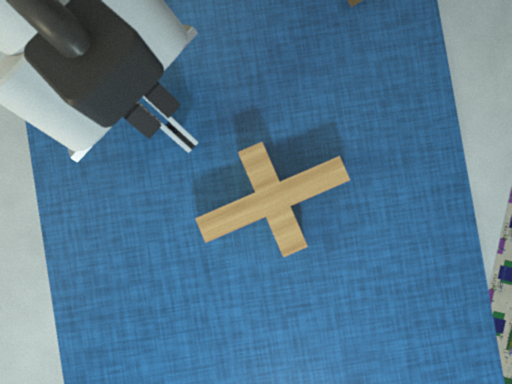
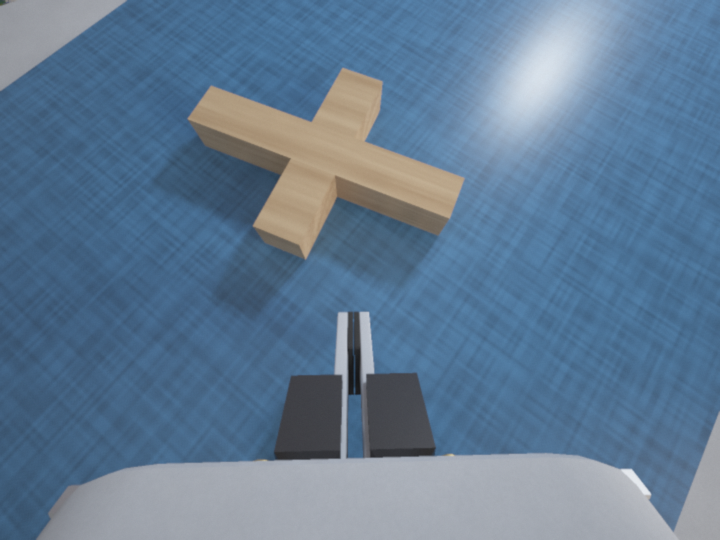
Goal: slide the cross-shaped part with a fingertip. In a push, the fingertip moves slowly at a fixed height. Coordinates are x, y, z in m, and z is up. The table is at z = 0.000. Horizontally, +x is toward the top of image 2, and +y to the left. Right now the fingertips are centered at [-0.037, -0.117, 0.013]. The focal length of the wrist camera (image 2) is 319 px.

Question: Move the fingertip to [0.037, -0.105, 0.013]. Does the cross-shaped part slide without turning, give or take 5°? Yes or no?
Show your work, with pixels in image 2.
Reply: The push goes from [353, 333] to [329, 166].
In image 2, it goes mostly up.
The center of mass is at [324, 160]. Projected to the push's height, it's at [323, 154].
The push's line passes through the center of mass.
Pushing up, through the center of mass, slides it with almost no turn.
Answer: Yes
